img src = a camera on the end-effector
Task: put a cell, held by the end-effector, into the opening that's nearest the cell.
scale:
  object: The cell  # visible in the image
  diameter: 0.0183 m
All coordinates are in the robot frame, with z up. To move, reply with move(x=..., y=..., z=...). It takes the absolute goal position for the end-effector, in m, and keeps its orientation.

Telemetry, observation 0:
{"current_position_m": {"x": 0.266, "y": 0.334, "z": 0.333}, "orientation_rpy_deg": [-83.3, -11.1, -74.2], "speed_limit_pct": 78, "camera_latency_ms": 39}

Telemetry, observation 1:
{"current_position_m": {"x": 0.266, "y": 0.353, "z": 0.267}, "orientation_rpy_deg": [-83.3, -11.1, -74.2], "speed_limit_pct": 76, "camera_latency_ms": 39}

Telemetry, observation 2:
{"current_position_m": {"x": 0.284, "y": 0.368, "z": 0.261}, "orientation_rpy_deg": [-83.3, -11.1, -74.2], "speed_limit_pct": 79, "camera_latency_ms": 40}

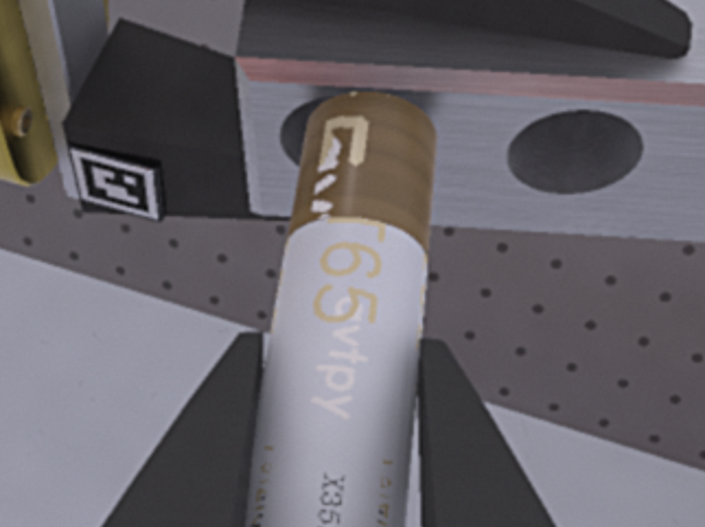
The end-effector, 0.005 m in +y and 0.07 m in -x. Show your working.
Now at {"x": 0.284, "y": 0.368, "z": 0.261}
Move by {"x": -0.070, "y": 0.005, "z": 0.000}
x: 0.284 - 0.070 = 0.214
y: 0.368 + 0.005 = 0.373
z: 0.261 + 0.000 = 0.261
Answer: move(x=0.214, y=0.373, z=0.261)
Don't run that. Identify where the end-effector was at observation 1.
{"x": 0.266, "y": 0.353, "z": 0.267}
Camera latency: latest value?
40 ms
